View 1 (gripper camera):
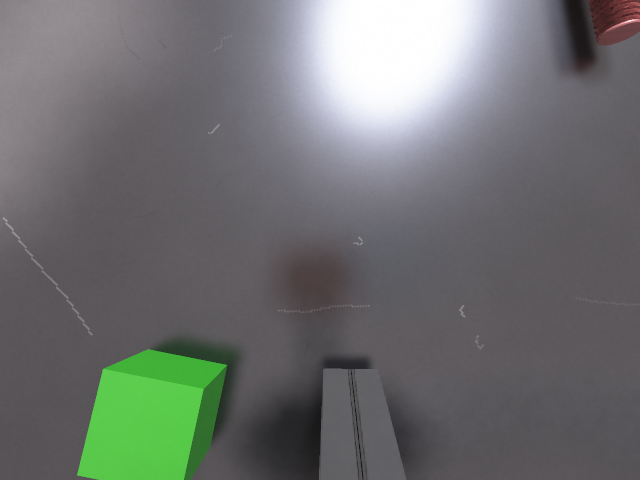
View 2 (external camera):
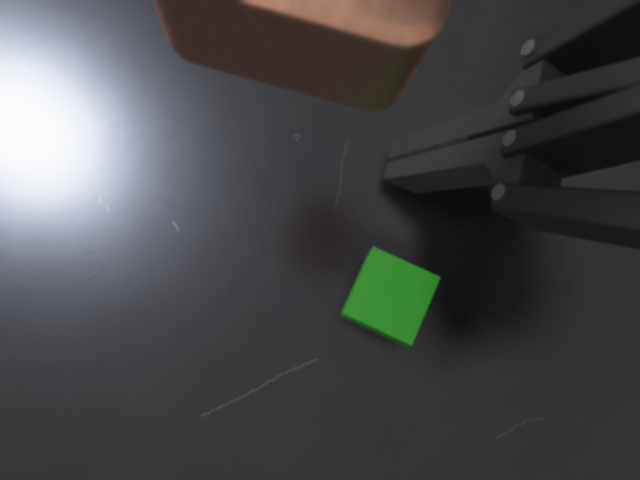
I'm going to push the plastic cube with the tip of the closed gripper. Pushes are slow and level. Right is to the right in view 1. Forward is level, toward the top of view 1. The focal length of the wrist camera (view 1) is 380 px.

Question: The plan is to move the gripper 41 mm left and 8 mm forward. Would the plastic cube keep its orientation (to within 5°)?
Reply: No

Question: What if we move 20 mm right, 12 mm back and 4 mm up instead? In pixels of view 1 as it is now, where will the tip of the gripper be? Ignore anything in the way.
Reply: (427, 439)
